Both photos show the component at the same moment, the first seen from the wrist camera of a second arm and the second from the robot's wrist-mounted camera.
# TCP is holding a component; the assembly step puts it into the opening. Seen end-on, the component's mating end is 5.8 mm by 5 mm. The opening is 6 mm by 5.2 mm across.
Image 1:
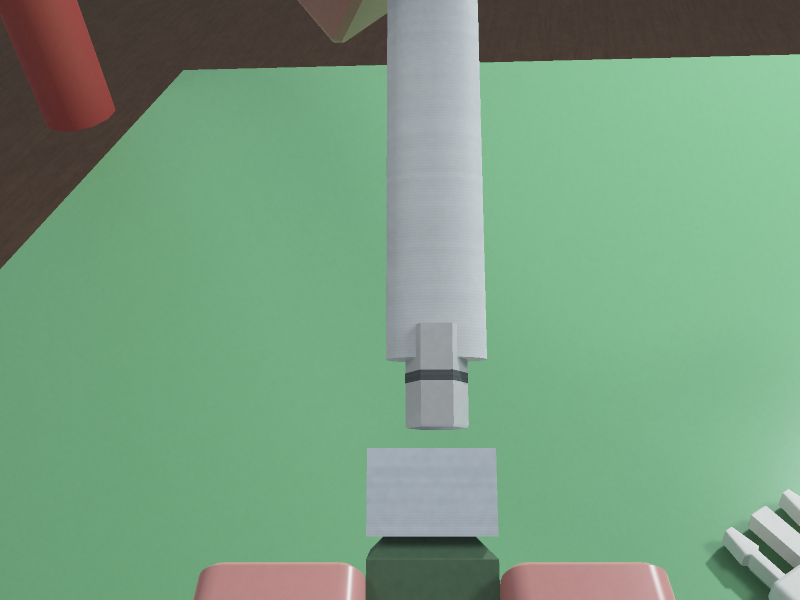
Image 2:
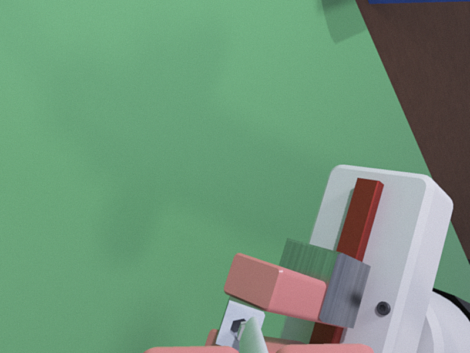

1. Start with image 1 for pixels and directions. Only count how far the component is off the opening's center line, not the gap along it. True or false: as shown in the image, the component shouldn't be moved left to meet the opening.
False

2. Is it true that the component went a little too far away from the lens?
No

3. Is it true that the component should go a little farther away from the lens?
Yes

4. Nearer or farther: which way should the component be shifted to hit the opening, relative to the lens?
Farther
